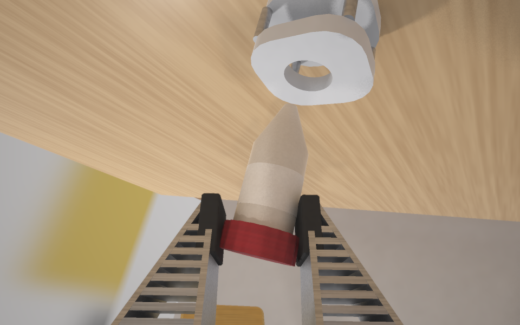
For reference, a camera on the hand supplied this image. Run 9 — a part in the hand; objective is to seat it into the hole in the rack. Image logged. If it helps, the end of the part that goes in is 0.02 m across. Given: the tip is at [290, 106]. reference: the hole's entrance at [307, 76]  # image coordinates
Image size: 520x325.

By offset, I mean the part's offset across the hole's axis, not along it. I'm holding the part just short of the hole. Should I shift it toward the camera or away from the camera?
I should shift it away from the camera.

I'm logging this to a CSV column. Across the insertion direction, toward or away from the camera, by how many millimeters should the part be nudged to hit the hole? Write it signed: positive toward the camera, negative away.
-12

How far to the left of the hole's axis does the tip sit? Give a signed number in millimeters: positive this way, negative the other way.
4

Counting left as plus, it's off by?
4 mm
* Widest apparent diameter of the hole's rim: 49 px
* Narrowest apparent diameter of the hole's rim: 30 px
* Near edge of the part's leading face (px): [291, 103]
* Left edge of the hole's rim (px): [284, 72]
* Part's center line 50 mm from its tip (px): [259, 240]
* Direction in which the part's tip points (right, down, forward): [0.23, -0.92, 0.32]
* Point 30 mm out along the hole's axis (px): [294, 138]
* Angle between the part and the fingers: 15.5°
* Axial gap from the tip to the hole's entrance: 23 mm
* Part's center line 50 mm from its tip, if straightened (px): [259, 240]
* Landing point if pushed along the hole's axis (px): [302, 57]
